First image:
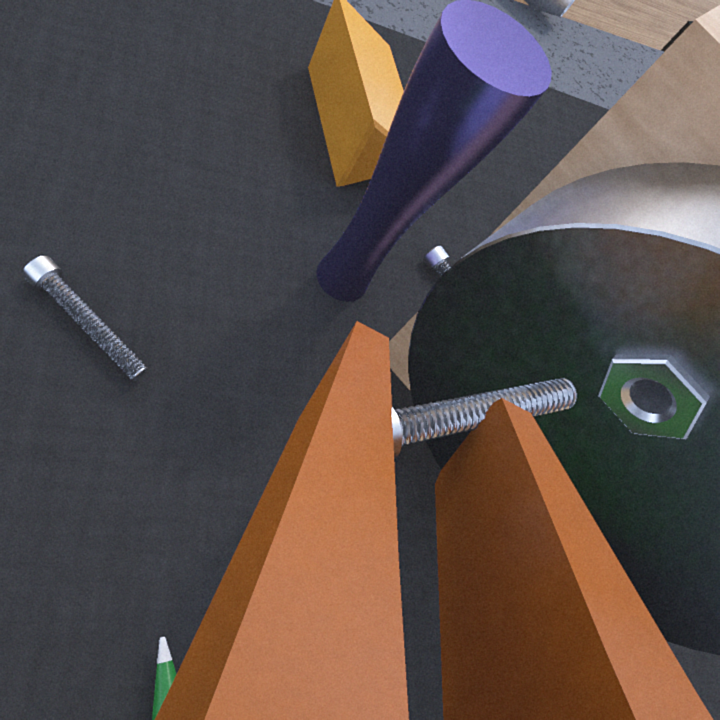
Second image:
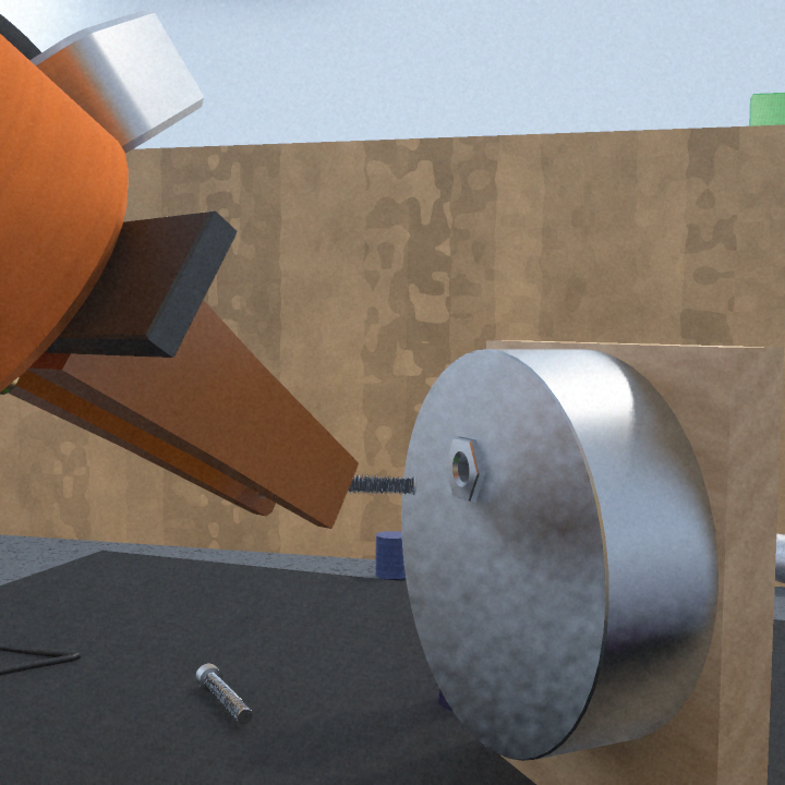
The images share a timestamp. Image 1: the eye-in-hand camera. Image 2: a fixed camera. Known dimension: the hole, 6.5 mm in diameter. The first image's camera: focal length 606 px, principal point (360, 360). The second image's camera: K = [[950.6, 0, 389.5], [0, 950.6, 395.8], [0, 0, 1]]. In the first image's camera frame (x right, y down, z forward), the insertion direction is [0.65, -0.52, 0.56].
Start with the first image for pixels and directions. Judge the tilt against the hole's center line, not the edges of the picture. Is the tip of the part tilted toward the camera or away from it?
away
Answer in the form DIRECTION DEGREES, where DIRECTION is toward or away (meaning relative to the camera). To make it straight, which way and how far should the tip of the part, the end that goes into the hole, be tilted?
toward 10
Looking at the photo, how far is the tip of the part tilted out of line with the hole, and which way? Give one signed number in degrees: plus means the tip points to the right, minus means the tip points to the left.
25°
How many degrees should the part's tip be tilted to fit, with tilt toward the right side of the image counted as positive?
-25°
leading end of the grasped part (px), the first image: (565, 393)
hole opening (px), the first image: (647, 400)
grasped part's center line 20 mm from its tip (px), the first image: (464, 414)
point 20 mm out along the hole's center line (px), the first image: (591, 480)
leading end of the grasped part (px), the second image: (415, 486)
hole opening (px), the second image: (460, 469)
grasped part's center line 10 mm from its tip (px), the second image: (374, 484)
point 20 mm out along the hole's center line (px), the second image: (382, 473)
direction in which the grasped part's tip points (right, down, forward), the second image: [1.00, 0.03, -0.04]
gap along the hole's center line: 7.2 mm
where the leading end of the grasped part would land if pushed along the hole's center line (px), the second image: (442, 484)
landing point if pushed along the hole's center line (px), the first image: (585, 369)
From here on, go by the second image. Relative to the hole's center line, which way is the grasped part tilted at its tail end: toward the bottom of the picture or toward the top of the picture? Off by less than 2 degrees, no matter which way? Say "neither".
up
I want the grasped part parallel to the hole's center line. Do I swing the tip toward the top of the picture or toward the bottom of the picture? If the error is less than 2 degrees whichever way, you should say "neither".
up
